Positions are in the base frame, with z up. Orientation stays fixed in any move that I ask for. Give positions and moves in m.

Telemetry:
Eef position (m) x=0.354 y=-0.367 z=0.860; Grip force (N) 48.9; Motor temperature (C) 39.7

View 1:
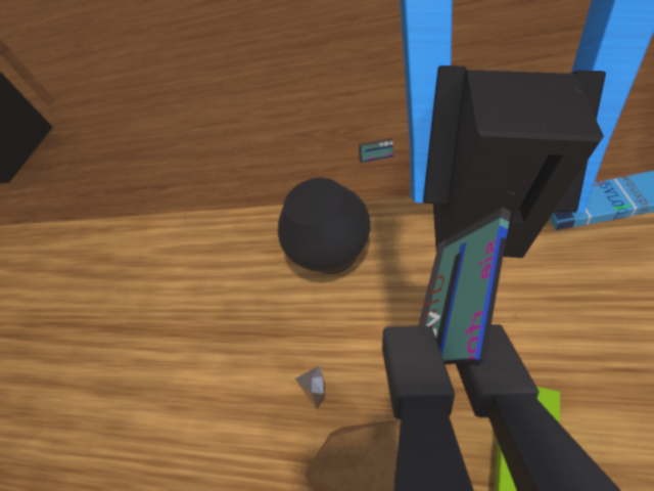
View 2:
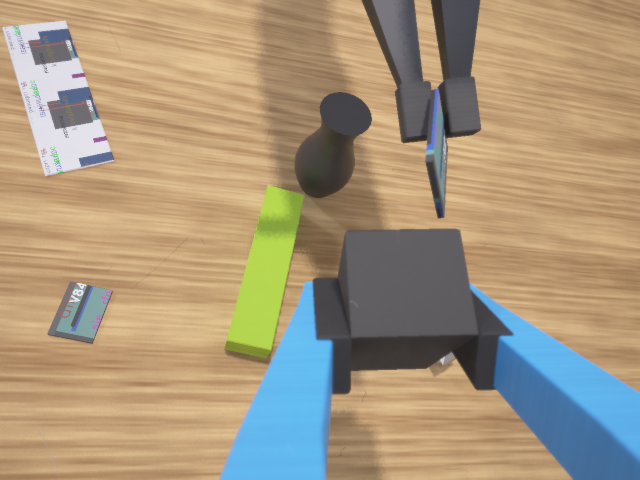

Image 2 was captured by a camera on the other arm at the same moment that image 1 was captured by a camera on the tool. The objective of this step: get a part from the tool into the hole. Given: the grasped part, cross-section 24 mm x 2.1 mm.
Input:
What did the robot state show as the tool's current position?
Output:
x=0.354 y=-0.367 z=0.860
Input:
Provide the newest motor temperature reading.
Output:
39.7 C
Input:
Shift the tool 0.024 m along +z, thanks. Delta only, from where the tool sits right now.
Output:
x=0.000 y=0.000 z=0.024
